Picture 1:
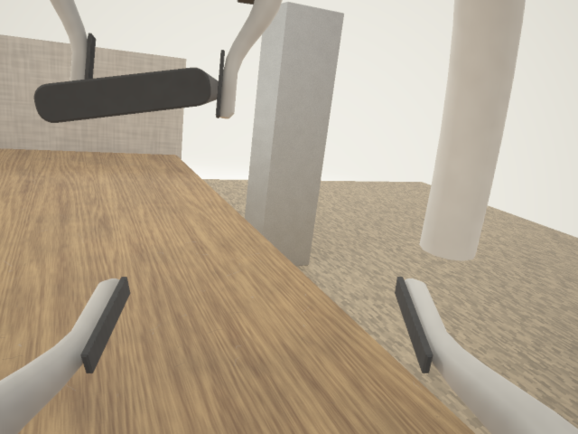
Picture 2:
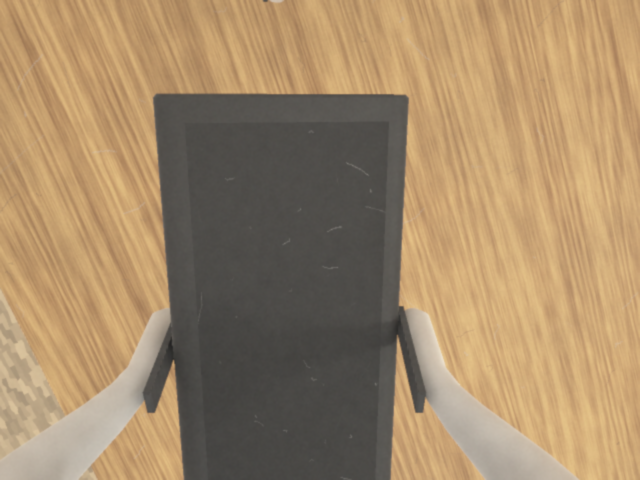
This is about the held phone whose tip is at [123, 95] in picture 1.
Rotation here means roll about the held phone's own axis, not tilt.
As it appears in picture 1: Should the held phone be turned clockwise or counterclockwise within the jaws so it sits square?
clockwise
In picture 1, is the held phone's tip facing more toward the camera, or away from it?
toward
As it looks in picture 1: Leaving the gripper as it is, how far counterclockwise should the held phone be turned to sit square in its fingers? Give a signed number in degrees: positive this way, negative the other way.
-13
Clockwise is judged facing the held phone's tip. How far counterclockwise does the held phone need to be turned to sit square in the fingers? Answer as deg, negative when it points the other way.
-13
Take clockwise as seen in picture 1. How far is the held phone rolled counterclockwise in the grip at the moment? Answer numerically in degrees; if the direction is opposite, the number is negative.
13
